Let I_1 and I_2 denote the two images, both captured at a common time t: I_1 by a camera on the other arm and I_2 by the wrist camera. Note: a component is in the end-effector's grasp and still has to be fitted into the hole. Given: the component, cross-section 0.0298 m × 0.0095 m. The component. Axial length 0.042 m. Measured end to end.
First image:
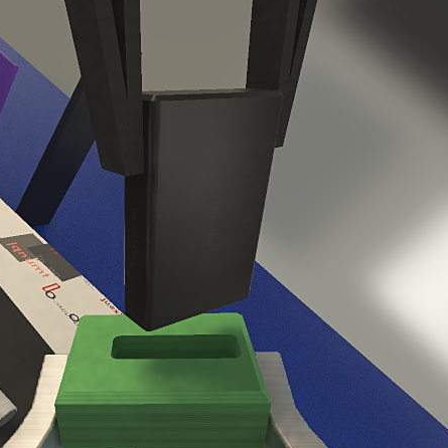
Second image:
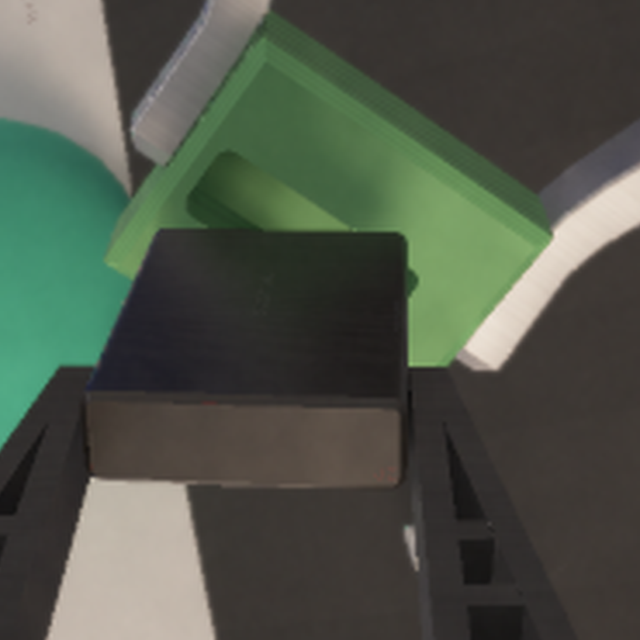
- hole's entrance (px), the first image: [175, 346]
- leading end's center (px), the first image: [189, 306]
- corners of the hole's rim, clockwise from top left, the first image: [113, 335], [236, 334], [242, 358], [110, 359]
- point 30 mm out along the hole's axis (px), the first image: [176, 224]
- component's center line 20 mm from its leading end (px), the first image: [196, 219]
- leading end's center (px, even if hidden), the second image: [280, 265]
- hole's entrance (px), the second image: [302, 243]
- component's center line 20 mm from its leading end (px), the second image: [264, 338]
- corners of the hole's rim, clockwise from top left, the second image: [224, 144], [424, 278], [376, 336], [178, 208]
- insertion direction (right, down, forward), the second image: [0.00, -0.41, 0.91]
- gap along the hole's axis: 10.9 mm
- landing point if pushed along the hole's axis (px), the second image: [283, 229]
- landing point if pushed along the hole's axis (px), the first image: [187, 346]
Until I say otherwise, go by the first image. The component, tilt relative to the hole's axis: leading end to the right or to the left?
left
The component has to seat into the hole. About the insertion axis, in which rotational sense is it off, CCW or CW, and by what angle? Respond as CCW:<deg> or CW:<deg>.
CCW:36
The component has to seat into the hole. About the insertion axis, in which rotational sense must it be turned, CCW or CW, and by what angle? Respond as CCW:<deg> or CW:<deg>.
CW:36
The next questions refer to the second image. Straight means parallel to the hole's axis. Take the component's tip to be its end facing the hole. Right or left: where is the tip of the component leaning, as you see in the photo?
right
